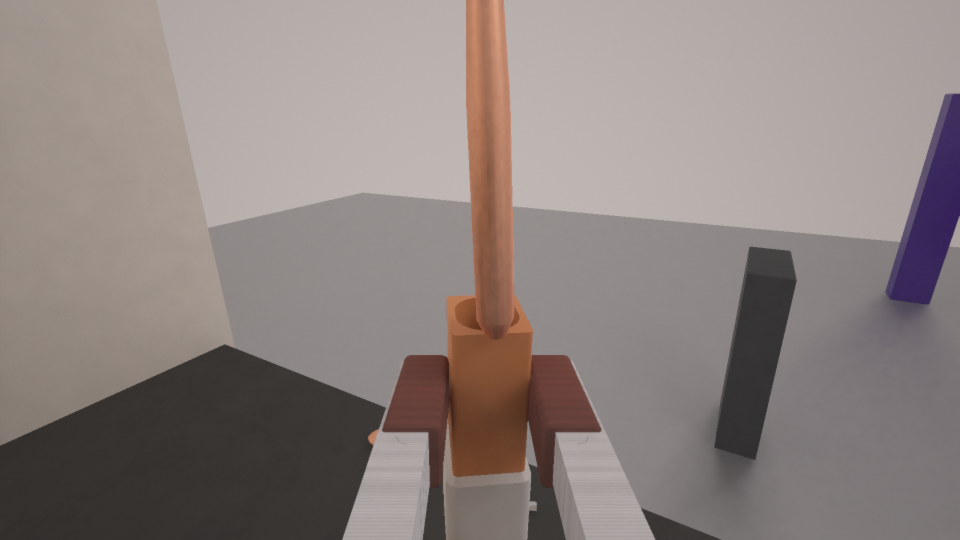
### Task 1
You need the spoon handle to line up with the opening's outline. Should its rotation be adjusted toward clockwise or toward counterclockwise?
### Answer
It should be adjusted toward counterclockwise.
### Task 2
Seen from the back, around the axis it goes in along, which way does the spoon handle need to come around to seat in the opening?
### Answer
Counterclockwise
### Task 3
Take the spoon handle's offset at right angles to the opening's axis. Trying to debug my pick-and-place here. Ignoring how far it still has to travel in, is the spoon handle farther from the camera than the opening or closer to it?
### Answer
Closer
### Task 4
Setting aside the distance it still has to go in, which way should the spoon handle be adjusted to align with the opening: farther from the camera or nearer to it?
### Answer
Farther
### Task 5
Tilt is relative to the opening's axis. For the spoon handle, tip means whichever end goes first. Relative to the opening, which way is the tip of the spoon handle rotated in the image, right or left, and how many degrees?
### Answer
Right, 3.2 degrees
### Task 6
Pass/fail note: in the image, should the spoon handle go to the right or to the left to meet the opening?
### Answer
To the left
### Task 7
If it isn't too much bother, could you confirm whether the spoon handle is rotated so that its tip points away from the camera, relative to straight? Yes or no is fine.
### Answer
No
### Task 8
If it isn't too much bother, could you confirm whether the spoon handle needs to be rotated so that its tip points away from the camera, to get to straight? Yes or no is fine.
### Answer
Yes
